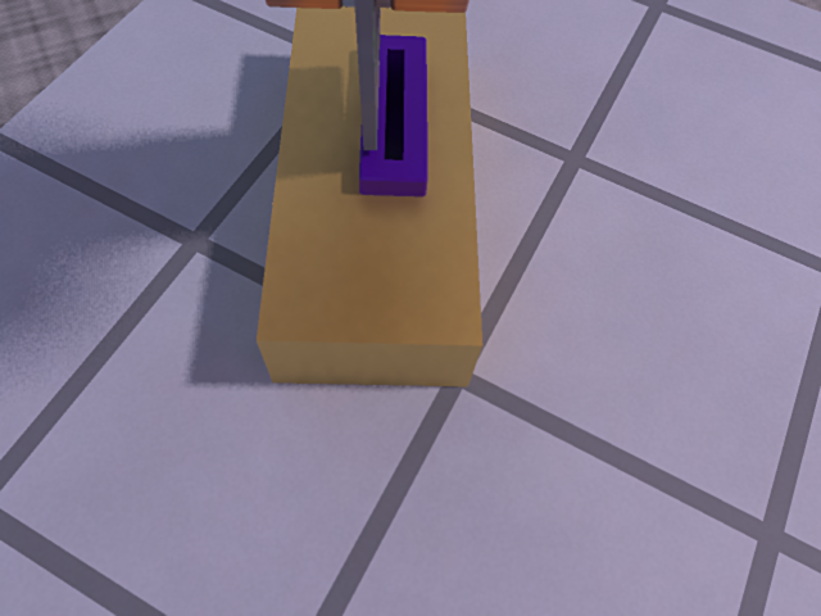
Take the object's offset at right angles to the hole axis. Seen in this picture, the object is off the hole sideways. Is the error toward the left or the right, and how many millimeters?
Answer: Toward the left, 4 mm
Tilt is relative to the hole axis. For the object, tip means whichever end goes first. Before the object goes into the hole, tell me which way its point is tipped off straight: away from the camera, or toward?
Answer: Away
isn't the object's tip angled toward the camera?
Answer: no
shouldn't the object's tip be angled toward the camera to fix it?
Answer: yes
